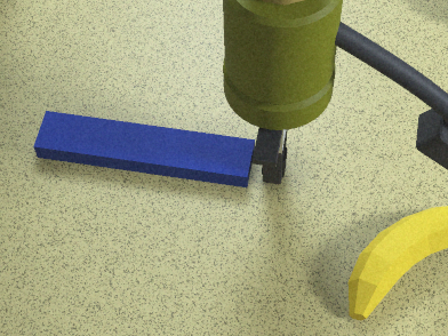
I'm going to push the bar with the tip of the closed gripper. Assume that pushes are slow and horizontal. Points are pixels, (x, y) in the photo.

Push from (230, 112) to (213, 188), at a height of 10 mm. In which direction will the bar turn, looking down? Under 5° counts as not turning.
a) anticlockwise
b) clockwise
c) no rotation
b

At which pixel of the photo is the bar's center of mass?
(145, 148)

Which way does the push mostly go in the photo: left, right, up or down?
down
